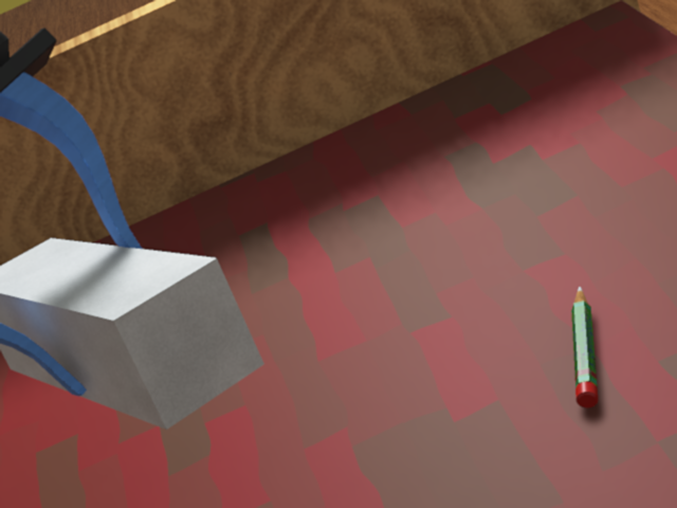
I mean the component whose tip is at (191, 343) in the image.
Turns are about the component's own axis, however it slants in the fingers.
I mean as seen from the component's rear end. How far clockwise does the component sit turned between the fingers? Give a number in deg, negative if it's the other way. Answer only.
-16.1
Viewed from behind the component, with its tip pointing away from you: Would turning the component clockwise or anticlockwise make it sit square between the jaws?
clockwise
